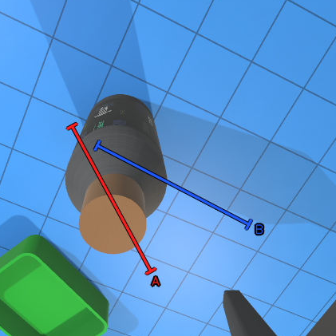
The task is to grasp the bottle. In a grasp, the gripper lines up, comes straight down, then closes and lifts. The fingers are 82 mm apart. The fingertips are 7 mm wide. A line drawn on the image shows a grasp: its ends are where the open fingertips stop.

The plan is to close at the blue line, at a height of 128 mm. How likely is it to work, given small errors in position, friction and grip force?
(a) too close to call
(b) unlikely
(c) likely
b
